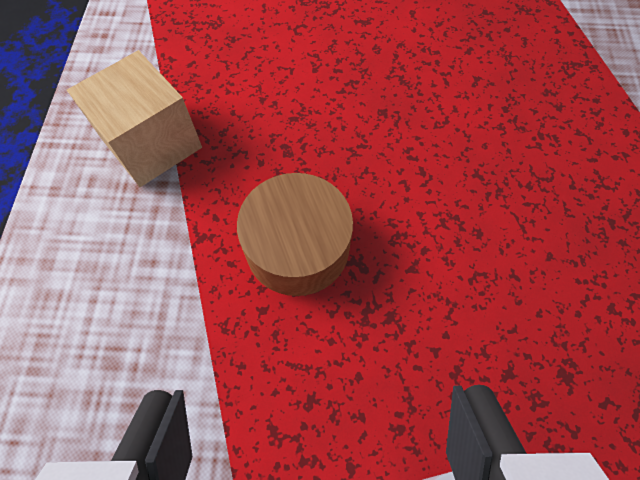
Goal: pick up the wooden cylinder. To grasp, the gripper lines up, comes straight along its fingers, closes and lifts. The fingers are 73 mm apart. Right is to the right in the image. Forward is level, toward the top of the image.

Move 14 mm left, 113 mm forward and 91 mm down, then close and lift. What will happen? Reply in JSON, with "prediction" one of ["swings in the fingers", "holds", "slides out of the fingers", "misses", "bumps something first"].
{"prediction": "misses"}

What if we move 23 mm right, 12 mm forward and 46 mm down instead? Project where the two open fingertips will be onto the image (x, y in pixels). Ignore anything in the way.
(283, 393) and (473, 390)

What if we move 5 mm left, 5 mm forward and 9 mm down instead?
(182, 407) and (422, 403)

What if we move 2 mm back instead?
(186, 430) and (447, 425)

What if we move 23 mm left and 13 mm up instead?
(85, 421) and (372, 416)
